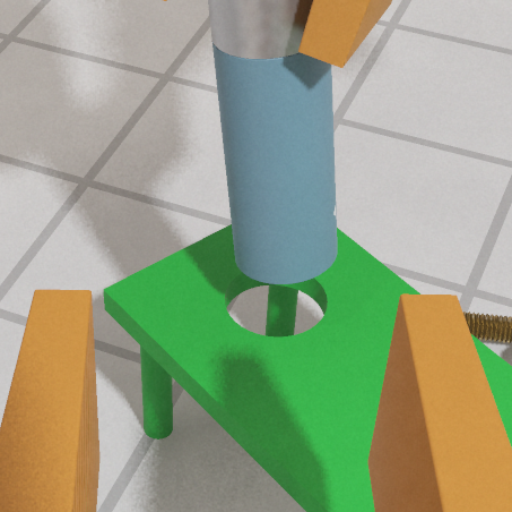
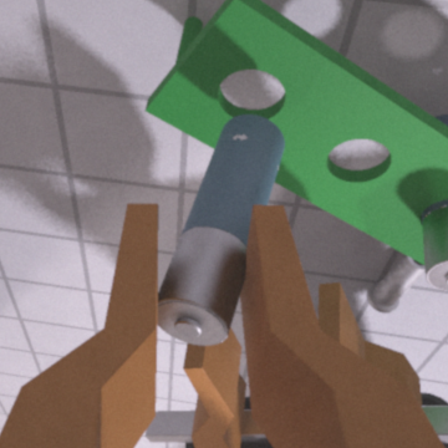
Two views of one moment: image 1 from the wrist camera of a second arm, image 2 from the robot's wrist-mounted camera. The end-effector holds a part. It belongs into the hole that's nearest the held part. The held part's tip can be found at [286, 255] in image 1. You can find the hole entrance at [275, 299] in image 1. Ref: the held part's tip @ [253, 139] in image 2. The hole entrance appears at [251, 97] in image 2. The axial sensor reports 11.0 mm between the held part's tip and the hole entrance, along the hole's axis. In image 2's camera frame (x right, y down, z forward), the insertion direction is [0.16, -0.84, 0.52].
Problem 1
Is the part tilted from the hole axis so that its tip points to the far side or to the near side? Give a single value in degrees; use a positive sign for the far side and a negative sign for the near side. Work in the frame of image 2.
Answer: 4
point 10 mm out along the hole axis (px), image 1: [280, 248]
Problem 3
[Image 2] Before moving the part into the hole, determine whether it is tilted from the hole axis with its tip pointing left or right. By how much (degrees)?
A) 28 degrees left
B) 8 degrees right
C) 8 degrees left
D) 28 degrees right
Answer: B
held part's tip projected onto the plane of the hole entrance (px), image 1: [281, 311]
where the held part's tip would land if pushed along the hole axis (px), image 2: [257, 104]
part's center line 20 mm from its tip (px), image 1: [277, 127]
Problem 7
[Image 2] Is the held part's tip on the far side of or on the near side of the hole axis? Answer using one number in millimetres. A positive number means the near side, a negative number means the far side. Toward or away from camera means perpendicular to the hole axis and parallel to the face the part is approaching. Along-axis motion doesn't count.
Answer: -2.1
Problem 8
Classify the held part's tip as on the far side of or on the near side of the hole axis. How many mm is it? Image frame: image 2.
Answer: 2.1 mm to the far side
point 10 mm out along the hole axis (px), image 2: [247, 128]
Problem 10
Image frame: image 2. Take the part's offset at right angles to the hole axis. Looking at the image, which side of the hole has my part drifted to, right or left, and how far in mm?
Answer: Right, 1.5 mm
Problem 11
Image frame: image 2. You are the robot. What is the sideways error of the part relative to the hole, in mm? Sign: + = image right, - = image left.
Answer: +1.5 mm
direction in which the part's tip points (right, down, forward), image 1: [0.12, 0.71, 0.69]
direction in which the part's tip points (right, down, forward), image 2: [0.30, -0.78, 0.55]
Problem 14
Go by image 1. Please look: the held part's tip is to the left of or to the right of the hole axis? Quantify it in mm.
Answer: 0.9 mm right
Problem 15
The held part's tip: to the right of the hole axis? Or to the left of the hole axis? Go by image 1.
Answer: right
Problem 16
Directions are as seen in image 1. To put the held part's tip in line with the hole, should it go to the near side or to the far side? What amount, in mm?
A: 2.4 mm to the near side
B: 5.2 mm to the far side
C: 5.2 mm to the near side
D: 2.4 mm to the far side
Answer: D
